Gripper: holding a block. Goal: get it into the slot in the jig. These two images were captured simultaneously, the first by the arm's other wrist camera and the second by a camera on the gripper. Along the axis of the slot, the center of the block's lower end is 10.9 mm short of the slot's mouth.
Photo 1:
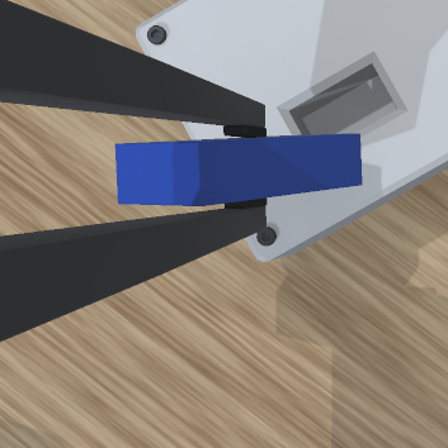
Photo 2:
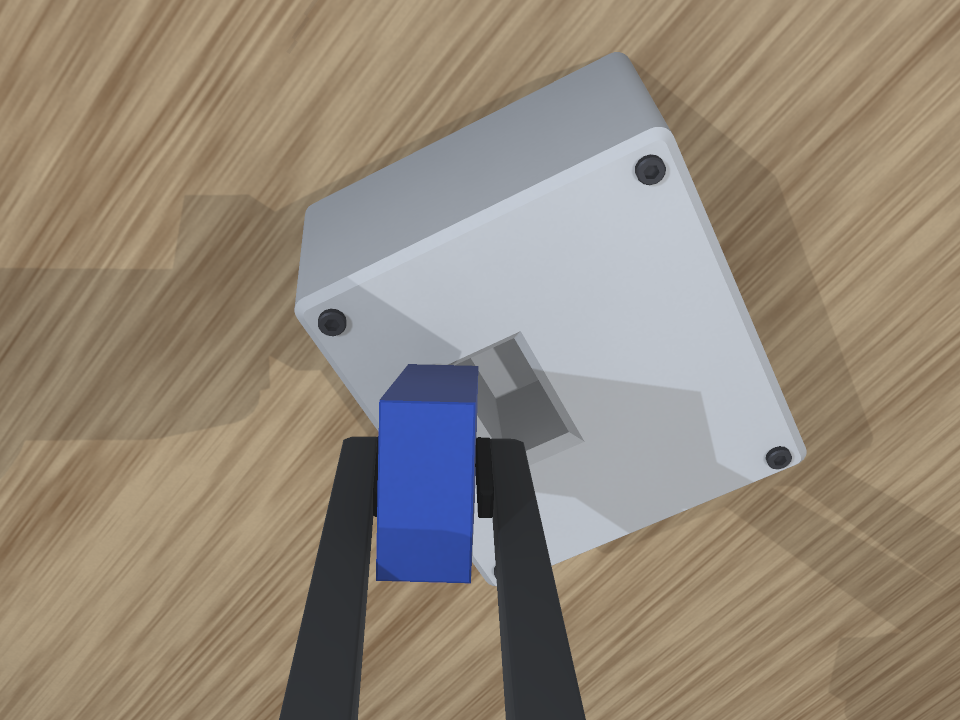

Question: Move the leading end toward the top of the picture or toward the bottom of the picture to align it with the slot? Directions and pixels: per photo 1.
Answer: Up
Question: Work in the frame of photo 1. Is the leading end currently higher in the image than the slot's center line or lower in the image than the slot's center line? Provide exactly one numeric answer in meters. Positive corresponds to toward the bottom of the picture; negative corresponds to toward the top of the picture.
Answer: 0.0132
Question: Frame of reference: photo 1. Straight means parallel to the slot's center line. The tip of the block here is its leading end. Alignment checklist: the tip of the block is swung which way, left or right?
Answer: right
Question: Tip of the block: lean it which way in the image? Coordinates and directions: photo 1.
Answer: Left
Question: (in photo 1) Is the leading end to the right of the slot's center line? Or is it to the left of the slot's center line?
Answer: Left
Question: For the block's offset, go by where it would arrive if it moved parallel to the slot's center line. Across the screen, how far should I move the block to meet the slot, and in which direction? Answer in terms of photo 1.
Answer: 3.2 mm to the right
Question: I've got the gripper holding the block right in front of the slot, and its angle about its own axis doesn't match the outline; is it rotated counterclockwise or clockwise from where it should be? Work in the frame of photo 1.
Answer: It's rotated 29° clockwise from where it should be.
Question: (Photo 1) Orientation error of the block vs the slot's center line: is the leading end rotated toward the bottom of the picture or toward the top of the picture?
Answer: Up
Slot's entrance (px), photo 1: (341, 108)
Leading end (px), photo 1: (322, 159)
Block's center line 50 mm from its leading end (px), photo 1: (162, 173)
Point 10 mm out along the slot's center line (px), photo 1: (336, 104)
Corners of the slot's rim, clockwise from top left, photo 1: (287, 109), (371, 61), (397, 107), (312, 156)
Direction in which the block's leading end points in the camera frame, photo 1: [0.57, -0.06, 0.82]
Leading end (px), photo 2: (441, 431)
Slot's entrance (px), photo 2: (510, 407)
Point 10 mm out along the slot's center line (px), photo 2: (516, 441)
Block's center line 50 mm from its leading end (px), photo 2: (426, 489)
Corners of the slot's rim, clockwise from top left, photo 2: (447, 375), (515, 344), (570, 438), (506, 466)
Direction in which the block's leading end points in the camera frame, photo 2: [0.01, -0.08, 1.00]
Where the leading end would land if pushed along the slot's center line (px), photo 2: (438, 394)
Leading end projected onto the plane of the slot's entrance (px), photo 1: (329, 161)
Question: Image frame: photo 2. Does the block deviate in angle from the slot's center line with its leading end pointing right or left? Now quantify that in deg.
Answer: Right, 1°
